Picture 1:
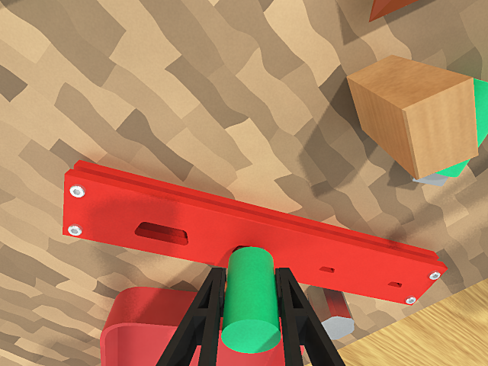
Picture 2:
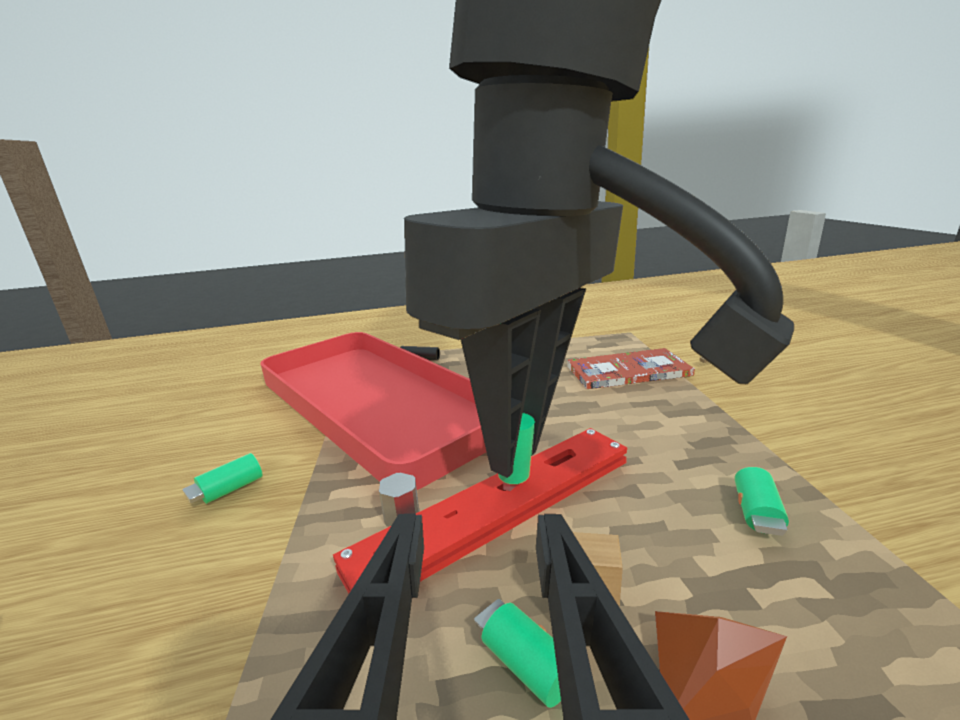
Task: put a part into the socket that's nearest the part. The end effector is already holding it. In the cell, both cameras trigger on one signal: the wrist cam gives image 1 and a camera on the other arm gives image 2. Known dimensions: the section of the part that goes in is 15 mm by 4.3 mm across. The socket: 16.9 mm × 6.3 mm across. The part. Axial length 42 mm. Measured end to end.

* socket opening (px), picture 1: (250, 252)
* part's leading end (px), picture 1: (251, 250)
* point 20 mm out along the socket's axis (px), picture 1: (253, 288)
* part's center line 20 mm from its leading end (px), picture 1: (251, 284)
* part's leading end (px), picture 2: (513, 484)
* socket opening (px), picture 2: (510, 484)
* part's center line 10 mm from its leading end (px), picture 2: (514, 470)
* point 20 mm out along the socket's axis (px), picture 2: (509, 455)
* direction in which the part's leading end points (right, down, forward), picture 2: [-0.04, 0.92, 0.40]
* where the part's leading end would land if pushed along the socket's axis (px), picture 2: (513, 485)
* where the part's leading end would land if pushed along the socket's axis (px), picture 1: (250, 249)
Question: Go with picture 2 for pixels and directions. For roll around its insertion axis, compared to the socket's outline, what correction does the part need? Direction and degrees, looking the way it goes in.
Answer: Clockwise 19°
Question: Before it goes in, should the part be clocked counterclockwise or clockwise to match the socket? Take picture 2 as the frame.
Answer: clockwise
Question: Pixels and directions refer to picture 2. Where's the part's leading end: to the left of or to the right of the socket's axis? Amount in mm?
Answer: 1.5 mm right
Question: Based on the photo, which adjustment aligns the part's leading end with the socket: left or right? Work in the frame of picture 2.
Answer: left
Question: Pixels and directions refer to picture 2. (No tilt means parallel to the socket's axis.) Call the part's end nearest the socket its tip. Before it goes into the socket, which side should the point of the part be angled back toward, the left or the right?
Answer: It should be angled back toward the right.
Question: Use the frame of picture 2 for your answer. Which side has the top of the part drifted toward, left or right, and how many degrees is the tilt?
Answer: Right, 5°
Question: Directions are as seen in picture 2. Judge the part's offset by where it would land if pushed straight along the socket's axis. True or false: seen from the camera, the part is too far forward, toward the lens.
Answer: True
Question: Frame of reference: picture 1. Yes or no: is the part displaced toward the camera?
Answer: Yes
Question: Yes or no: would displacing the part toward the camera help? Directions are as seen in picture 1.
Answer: No
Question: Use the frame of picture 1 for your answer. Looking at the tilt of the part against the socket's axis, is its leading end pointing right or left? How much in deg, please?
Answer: 3° right
